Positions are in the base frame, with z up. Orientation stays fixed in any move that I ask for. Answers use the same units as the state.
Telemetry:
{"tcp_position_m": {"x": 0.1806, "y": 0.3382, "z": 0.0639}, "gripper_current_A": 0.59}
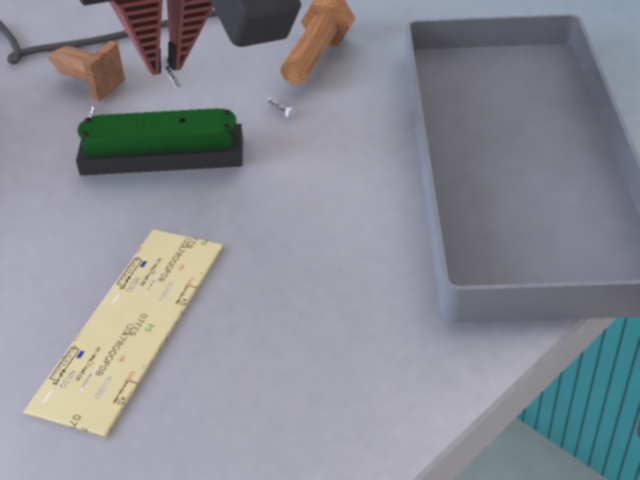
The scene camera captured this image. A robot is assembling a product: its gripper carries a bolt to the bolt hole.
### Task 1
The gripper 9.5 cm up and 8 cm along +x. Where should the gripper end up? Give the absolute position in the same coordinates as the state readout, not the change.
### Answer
{"x": 0.2606, "y": 0.3382, "z": 0.1589}
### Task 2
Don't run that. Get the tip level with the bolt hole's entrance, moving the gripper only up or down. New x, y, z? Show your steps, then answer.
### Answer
Now at {"x": 0.1806, "y": 0.3382, "z": 0.0639}
Move by {"x": 0.0000, "y": 0.0000, "z": -0.0240}
x: 0.1806 + 0.0000 = 0.1806
y: 0.3382 + 0.0000 = 0.3382
z: 0.0639 - 0.0240 = 0.0399
So: {"x": 0.1806, "y": 0.3382, "z": 0.0399}
